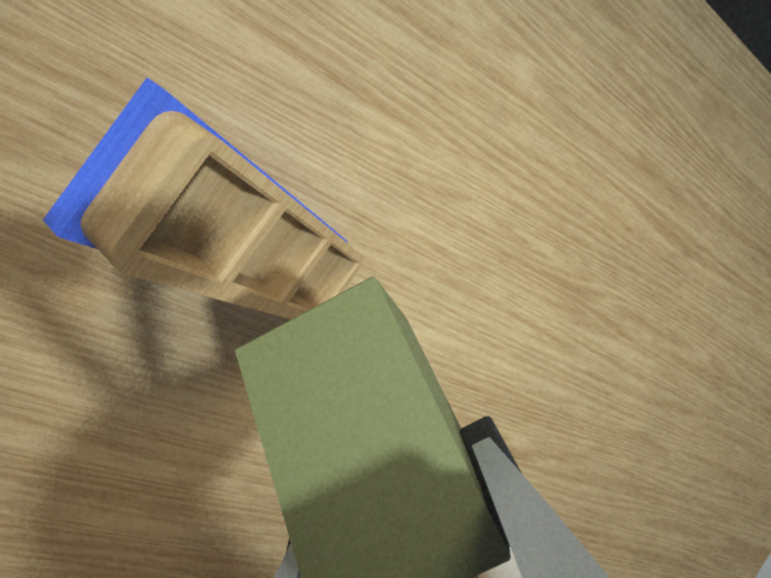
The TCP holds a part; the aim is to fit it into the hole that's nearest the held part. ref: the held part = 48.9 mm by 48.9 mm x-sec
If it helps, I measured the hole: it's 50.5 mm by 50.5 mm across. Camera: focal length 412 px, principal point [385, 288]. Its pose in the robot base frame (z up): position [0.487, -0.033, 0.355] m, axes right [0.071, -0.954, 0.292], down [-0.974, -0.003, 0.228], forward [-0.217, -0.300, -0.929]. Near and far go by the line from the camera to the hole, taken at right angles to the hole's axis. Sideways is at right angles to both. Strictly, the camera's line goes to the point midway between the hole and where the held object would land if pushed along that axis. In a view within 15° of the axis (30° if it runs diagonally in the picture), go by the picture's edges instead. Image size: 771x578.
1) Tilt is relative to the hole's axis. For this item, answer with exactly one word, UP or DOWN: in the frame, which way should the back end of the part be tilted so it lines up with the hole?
UP
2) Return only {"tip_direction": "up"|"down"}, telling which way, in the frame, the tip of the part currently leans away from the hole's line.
{"tip_direction": "up"}
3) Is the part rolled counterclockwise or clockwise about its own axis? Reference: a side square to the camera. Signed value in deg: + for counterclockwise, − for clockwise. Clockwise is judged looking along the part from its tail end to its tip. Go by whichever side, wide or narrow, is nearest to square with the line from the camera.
14
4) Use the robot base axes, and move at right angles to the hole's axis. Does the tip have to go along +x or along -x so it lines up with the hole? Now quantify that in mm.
9 mm -x
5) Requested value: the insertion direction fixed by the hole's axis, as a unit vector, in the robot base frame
[0.41, 0.61, -0.68]
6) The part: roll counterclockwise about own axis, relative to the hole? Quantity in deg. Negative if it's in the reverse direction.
-7
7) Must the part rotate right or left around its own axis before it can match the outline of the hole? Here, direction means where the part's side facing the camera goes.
Left
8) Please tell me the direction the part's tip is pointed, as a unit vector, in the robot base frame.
[0.69, 0.27, -0.68]
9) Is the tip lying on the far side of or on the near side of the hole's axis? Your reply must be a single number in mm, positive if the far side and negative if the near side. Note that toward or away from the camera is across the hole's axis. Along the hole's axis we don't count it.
-20
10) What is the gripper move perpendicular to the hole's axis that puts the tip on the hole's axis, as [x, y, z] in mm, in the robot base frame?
[-8.7, -10.8, -14.9]
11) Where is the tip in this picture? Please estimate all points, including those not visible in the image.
[332, 330]
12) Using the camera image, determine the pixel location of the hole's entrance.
[216, 225]
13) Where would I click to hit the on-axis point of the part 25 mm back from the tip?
[358, 395]
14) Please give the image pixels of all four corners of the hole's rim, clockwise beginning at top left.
[211, 157], [276, 204], [220, 279], [141, 252]
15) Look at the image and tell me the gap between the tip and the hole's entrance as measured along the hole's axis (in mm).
91
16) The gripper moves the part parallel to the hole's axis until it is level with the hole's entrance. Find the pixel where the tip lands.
[186, 207]
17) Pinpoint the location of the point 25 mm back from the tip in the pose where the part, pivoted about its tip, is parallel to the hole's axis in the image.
[384, 374]
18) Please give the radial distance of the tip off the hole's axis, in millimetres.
20
